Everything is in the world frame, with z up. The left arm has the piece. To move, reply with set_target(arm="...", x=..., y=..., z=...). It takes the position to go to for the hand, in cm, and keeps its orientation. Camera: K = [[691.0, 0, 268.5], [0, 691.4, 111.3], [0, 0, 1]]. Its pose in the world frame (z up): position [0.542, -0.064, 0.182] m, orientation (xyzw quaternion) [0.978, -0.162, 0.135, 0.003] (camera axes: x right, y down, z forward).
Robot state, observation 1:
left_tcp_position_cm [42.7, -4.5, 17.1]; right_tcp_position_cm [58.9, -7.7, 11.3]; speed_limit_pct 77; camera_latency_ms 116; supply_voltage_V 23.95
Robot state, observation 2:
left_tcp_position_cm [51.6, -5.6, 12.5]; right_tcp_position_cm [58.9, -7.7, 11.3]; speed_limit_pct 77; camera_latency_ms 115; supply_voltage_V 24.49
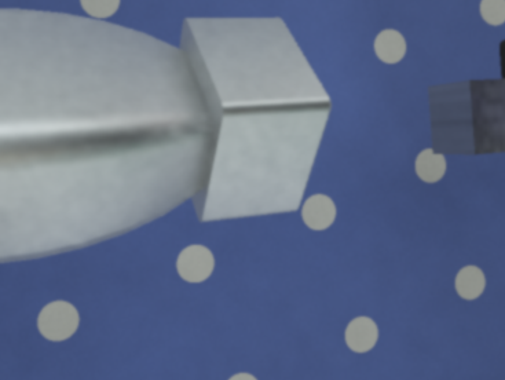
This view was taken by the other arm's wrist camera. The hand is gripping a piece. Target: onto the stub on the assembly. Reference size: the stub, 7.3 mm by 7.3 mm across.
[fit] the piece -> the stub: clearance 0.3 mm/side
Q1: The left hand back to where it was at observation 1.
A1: set_target(arm="left", x=42.7, y=-4.5, z=17.1)
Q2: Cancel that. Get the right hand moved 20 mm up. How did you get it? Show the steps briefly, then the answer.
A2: Now at [58.9, -7.7, 11.3]
Move by [0.0, 0.0, 2.0]
x: 58.9 + 0.0 = 58.9
y: -7.7 + 0.0 = -7.7
z: 11.3 + 2.0 = 13.3
Answer: set_target(arm="right", x=58.9, y=-7.7, z=13.3)
